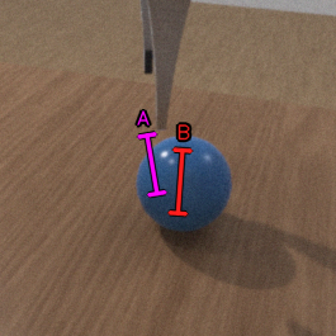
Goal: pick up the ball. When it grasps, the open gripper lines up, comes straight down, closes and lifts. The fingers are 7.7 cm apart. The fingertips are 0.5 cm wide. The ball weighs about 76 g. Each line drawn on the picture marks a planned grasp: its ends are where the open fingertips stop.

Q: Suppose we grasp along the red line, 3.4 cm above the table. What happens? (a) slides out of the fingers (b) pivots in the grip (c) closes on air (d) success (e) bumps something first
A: d
